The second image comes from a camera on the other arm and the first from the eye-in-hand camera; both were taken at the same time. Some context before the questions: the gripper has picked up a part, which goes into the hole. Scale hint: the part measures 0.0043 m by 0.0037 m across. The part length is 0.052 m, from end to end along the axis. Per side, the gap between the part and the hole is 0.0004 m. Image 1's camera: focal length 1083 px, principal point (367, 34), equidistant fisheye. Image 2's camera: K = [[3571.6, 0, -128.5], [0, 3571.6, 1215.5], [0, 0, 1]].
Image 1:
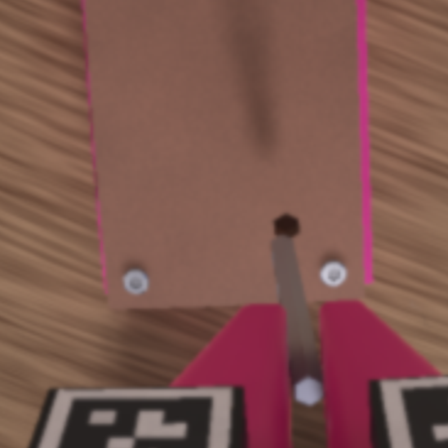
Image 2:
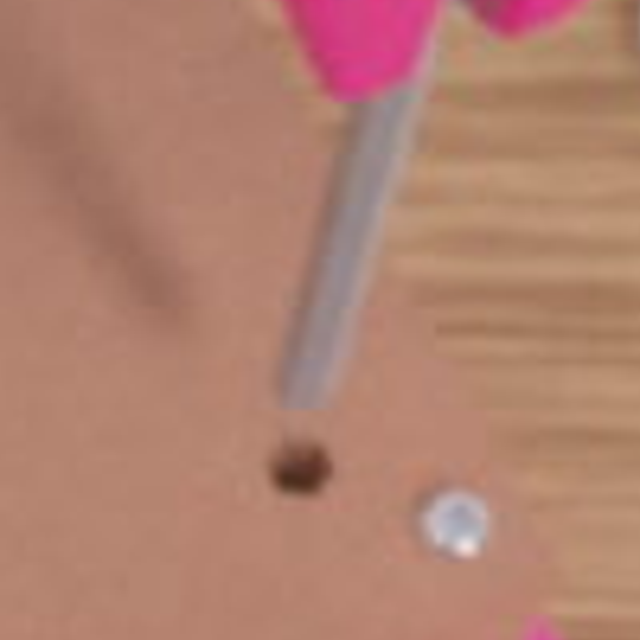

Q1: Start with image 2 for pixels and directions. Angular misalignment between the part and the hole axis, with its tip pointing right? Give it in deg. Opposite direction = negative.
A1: -2
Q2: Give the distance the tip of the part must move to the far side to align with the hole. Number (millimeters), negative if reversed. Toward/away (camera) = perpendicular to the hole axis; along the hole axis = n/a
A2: 0.4
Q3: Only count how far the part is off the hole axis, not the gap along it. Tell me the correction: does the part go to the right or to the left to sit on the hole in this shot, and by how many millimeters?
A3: To the right, 1.0 millimeters
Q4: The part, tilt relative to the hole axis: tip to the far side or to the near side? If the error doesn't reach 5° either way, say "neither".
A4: neither
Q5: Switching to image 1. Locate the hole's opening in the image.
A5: (286, 226)
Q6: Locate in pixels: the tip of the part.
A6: (282, 245)
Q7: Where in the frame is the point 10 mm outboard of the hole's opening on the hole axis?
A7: (288, 245)
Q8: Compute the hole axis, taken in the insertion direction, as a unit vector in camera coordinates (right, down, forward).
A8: [-0.10, -0.14, 0.99]
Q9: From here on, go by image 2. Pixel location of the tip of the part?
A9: (301, 388)
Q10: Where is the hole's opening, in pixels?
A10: (299, 466)
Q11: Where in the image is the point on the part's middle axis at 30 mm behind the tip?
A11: (378, 124)
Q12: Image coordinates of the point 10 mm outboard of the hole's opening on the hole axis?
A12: (316, 391)
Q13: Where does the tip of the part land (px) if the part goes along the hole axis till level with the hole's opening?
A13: (284, 468)
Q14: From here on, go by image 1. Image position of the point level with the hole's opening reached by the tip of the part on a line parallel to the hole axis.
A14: (280, 225)
